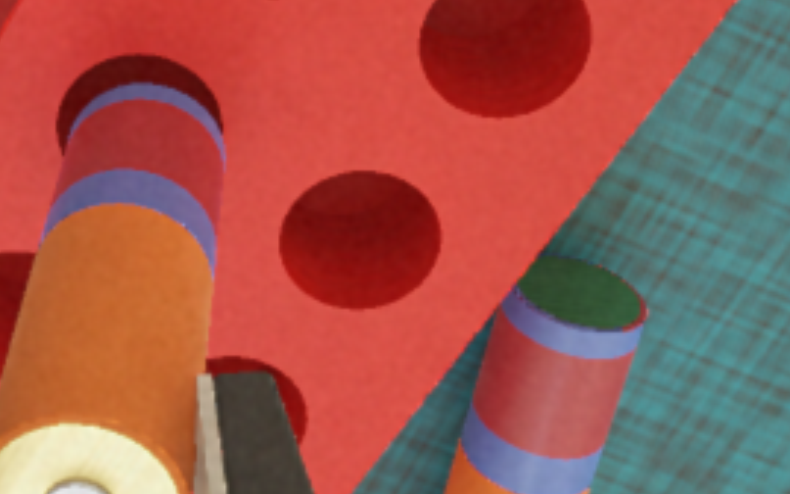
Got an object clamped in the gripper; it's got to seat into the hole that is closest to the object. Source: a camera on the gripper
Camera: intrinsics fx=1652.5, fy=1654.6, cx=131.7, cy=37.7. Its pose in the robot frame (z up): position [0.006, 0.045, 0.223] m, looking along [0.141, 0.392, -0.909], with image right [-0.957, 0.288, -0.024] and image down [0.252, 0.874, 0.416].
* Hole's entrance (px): (139, 129)
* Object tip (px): (146, 153)
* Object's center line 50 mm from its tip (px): (103, 379)
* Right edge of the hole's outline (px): (222, 132)
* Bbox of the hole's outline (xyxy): [56, 54, 222, 201]
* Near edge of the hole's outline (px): (142, 53)
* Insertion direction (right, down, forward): [0.02, -0.42, 0.91]
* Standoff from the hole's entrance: 0.8 mm
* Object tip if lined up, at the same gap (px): (139, 132)
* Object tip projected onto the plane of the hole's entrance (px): (146, 150)
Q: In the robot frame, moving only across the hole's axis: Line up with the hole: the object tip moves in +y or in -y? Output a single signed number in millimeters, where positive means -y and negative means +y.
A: 3.3
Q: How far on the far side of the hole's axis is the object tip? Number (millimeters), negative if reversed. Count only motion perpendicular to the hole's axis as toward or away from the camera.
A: 3.1
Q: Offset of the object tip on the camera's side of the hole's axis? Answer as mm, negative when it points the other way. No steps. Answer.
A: -3.1
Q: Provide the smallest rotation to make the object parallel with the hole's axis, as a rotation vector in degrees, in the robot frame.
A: [-1, -4, 0]
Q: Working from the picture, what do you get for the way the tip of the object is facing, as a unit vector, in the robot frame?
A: [-0.07, 0.02, -1.00]
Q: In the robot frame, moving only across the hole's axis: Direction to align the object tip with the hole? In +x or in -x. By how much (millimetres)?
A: 0.0 mm
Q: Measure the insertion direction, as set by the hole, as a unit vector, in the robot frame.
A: [0.00, 0.00, -1.00]
